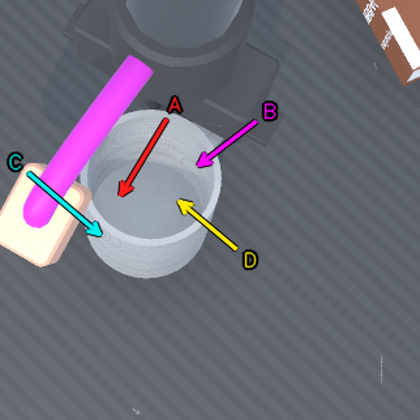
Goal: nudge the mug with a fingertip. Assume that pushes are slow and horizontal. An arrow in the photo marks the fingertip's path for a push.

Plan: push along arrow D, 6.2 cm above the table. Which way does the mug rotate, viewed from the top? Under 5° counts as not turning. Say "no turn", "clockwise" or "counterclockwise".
no turn
